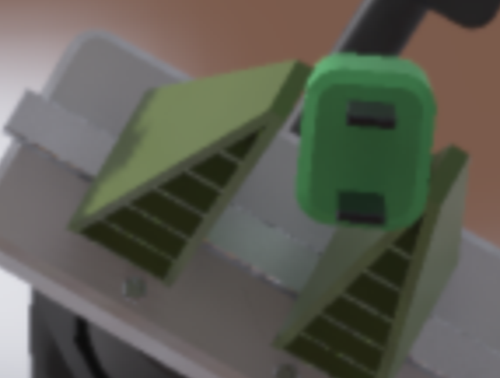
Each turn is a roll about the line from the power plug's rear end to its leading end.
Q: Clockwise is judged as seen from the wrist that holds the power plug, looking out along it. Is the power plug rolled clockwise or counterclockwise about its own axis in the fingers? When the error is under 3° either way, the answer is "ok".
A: Clockwise
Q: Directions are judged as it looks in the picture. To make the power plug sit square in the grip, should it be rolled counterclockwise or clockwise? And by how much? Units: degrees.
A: Clockwise, 25°
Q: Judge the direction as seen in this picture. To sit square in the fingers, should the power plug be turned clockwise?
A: Yes
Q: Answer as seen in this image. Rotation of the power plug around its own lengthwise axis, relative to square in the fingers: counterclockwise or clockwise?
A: Counterclockwise
